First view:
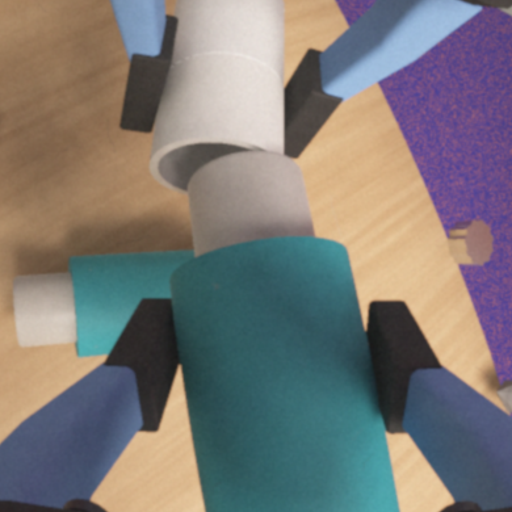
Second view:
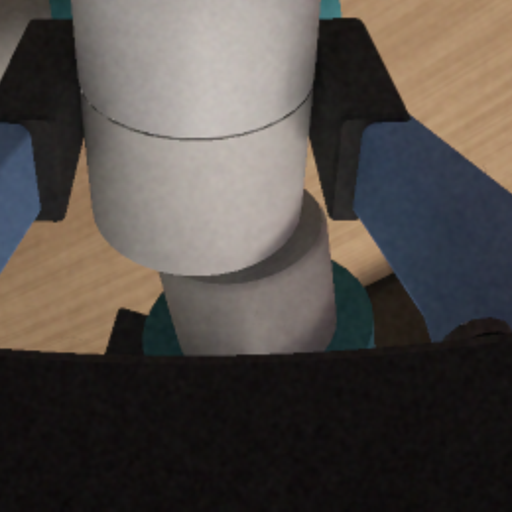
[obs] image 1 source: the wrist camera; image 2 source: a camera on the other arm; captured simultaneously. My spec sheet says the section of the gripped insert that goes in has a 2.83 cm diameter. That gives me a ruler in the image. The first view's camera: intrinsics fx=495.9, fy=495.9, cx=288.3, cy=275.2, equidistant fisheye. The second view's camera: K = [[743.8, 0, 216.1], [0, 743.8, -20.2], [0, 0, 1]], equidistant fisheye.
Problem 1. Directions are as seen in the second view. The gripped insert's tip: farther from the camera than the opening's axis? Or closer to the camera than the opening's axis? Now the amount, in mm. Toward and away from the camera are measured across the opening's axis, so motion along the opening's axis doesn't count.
3 mm closer
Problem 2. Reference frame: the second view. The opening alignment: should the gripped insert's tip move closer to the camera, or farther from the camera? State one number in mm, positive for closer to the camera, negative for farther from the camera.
-3
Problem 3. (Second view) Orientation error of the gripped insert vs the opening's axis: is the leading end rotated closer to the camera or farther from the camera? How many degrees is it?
3° farther
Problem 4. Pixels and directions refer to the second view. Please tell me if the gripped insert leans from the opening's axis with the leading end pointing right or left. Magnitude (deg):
10° left
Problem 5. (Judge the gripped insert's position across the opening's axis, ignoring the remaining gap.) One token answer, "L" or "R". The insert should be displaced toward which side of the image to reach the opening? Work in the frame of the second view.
L
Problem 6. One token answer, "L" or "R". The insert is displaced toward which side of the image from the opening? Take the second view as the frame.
R
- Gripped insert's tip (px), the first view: (244, 179)
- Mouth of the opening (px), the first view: (215, 172)
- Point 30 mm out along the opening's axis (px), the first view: (209, 289)
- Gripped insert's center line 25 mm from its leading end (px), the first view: (260, 276)
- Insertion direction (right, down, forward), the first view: [0.00, -0.96, 0.27]
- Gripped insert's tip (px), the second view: (237, 225)
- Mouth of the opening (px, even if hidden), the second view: (196, 200)
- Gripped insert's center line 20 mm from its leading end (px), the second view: (254, 309)
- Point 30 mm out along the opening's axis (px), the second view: (197, 317)
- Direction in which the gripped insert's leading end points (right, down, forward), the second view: [-0.16, -0.92, -0.35]
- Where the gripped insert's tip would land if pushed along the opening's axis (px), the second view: (238, 213)
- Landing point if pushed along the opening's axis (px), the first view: (244, 170)
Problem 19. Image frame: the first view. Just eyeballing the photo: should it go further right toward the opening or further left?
It should go further left.
